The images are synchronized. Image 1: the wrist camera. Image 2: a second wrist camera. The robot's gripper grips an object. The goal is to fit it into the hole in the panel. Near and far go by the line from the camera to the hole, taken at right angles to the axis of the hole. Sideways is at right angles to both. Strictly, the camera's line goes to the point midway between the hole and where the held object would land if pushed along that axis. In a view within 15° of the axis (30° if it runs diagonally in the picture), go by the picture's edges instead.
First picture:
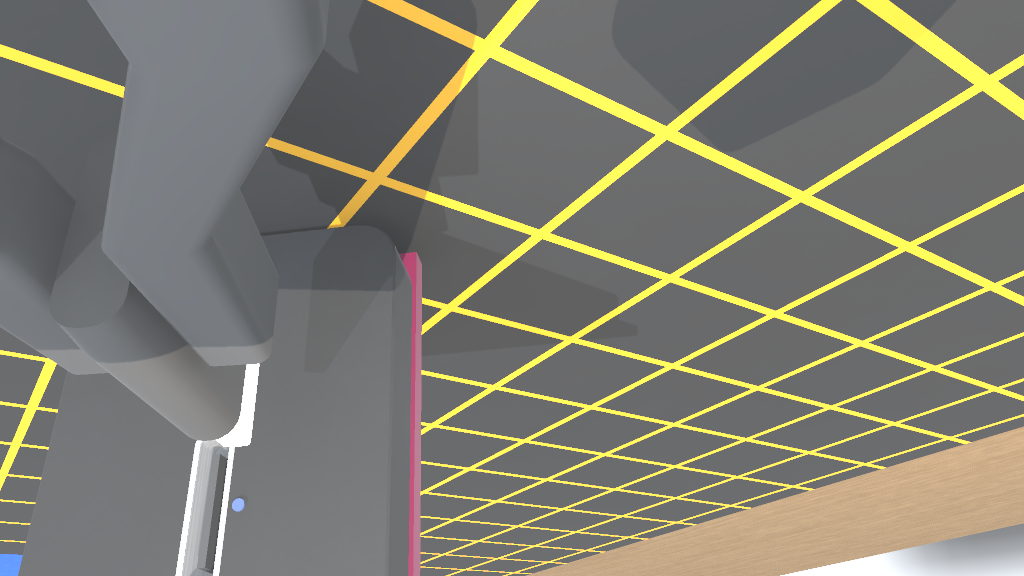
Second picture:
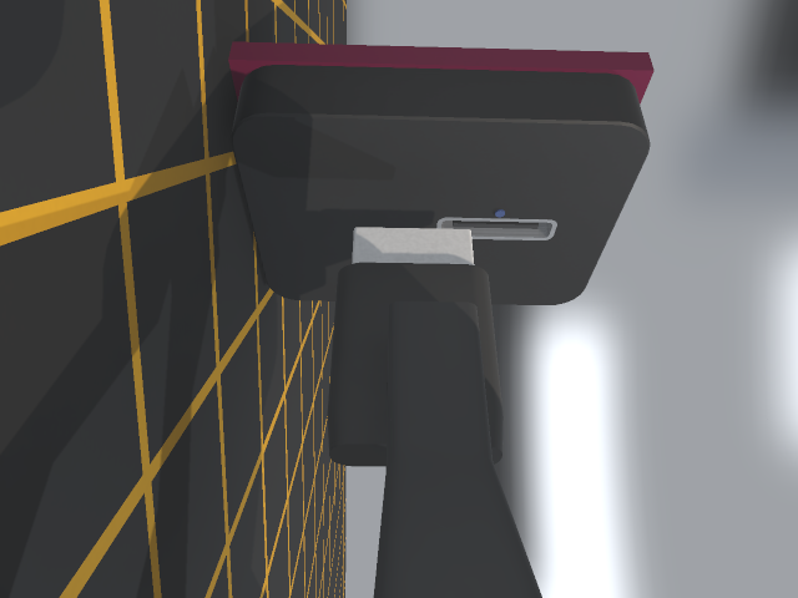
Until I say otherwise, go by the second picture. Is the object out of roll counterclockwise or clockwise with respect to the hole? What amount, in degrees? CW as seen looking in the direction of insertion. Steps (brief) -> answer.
Across its tip, its midline runs from (354, 234) to (470, 236)
Matched to the hole, that would run from (354, 234) to (470, 236)
So it's rolled about 0°
=> 0 deg
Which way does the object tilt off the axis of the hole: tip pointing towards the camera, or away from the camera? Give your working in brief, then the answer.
Tip at (412, 235)
10 mm back along its center line: (412, 275)
If it were straight, that would be at (412, 277)
The difference has a component of 2.5 px towards the camera
At about 3.14 px/mm, that's 2.5 / 3.14 = 0.8 mm
Its rear end leans asin(0.8 / 10) = 5° that way, so its tip points away from the camera
=> away
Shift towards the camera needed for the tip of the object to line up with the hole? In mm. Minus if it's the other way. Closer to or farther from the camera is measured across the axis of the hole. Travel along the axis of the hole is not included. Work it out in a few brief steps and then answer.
The second picture: tip at (412, 235), hole at (496, 229)
The first picture: tip at (244, 379), hole at (206, 507)
Let g be the gap along the axis, d the offset away from the second picture's camera, and s the offset to the right in the second picture
s ≈ -16.7 mm
In the second picture it looks -0.5 mm out along the axis: 0.78 g + 0.62 d + 0.05 s = -0.5
In the first picture it looks -19.3 mm across the axis (down is positive): 0.58 d + 0.81 s = -19.3
Solving: g = 8.3 mm, d = -10.0 mm
=> -10.0
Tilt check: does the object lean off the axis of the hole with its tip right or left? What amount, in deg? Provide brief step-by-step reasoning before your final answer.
Tip at (412, 235)
10 mm back along its center line: (412, 275)
If it were straight, that would be at (412, 277)
The difference has a component of 0.8 px right
At about 5.44 px/mm, that's 0.8 / 5.44 = 0.1 mm
Its rear end leans asin(0.1 / 10) = 1° that way, so its tip points left
=> left, 1 deg
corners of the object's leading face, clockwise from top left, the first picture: (239, 317), (265, 315), (250, 446), (222, 447)
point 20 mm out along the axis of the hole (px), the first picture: (139, 473)
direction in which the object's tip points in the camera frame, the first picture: [0.03, 0.48, 0.88]
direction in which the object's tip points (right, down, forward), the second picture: [0.00, -0.79, 0.61]
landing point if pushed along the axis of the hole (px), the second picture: (412, 203)
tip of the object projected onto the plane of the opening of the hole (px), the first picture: (264, 397)
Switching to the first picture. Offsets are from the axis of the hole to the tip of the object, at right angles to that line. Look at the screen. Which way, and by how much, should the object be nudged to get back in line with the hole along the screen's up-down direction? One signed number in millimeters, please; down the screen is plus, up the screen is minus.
+18.9 mm
